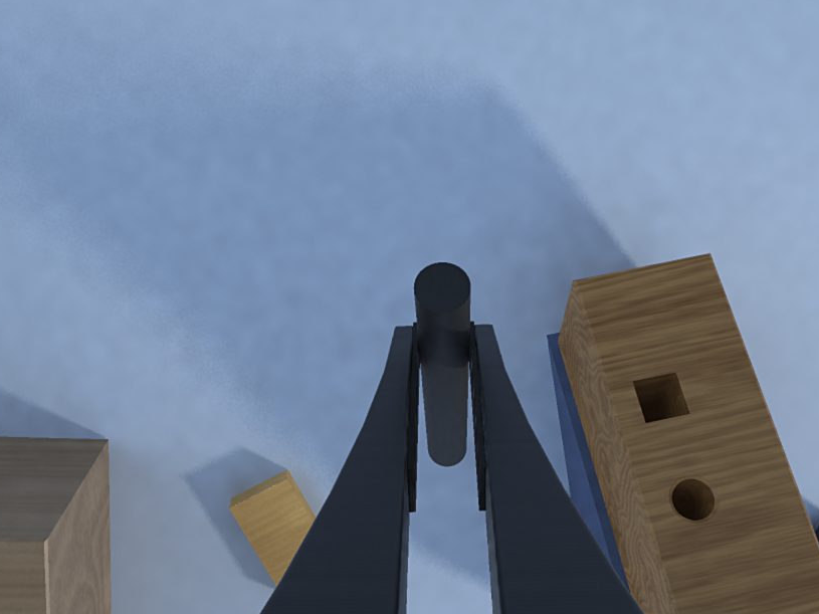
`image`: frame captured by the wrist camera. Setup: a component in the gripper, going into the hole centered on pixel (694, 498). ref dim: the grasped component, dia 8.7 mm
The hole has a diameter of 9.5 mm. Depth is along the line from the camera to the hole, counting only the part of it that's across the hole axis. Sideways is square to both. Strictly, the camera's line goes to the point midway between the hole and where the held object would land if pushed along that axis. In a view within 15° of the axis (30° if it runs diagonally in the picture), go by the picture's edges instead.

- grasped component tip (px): (447, 448)
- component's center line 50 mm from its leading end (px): (444, 355)
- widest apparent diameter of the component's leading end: 39 px
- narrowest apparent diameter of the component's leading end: 37 px
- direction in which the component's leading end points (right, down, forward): [0.02, 0.41, 0.91]
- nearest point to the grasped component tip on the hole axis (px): (700, 490)
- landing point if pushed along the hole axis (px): (447, 456)
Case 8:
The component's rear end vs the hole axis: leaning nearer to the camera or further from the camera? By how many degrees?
further, 1°
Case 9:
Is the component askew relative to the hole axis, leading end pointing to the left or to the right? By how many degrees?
right, 1°
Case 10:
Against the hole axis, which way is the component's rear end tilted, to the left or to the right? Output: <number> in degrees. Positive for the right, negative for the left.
-1
